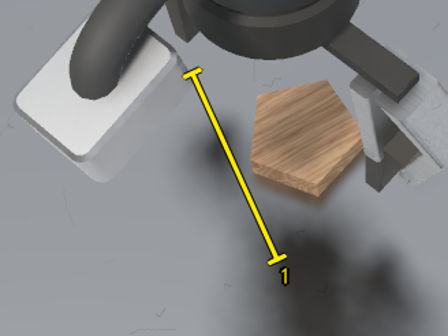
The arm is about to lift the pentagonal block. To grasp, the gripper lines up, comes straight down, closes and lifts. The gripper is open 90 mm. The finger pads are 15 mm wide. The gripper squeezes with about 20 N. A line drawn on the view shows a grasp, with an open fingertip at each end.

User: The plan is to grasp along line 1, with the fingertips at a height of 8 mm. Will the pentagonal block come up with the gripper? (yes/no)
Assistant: no
